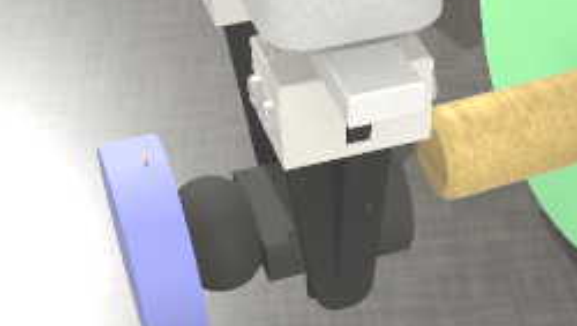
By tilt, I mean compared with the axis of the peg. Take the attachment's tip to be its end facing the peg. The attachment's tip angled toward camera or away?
toward
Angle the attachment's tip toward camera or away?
away
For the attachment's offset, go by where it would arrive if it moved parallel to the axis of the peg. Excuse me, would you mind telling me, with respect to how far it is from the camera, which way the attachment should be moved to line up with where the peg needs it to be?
Nearer the camera
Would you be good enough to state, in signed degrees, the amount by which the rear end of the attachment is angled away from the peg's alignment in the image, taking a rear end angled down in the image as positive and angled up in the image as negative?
-2.5°
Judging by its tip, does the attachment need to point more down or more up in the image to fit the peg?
up
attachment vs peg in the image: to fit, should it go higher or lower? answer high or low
high
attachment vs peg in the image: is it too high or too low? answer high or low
low
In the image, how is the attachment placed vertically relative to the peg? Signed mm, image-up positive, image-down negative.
-5.3 mm
